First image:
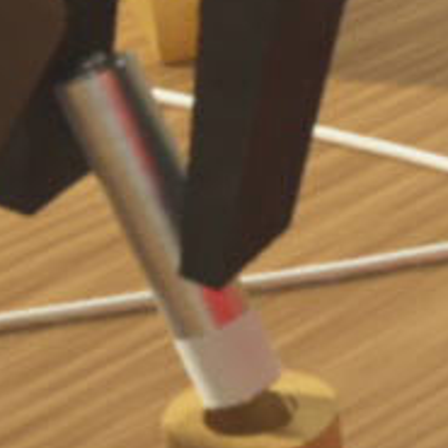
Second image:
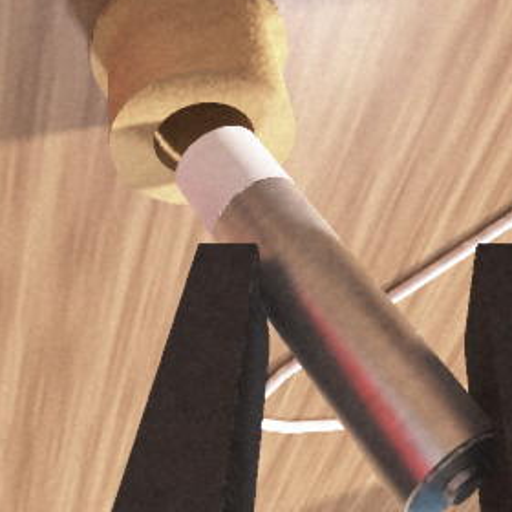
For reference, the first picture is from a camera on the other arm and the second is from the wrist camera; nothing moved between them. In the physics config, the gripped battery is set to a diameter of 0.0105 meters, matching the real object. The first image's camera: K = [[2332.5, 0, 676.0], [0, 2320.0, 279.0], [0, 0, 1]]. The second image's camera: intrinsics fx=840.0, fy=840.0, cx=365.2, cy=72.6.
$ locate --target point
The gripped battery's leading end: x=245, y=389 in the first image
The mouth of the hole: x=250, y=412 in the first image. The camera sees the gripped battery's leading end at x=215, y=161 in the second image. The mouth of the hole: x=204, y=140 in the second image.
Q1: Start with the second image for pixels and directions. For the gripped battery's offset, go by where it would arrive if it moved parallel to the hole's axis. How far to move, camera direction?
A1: 1 mm toward the camera.
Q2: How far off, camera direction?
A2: 1 mm too far from the camera.
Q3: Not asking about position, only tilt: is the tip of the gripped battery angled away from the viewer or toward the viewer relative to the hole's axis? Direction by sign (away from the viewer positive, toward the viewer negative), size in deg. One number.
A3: -1
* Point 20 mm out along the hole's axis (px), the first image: x=230, y=270
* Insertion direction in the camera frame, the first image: [0.03, 0.88, 0.46]
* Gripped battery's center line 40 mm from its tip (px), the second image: x=427, y=440
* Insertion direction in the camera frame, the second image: [-0.25, -0.62, 0.75]
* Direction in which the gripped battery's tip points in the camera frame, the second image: [-0.57, -0.54, 0.62]
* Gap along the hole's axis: 3 mm
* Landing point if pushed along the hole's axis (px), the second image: x=213, y=145
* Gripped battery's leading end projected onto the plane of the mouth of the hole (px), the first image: x=247, y=408
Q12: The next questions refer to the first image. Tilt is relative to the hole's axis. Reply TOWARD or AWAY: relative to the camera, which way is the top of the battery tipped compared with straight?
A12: AWAY
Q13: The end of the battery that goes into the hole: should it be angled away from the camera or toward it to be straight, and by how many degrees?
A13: Away from the camera, 12°
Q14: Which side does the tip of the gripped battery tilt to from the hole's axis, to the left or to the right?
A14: Right
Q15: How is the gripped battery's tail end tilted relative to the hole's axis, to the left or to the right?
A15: Left
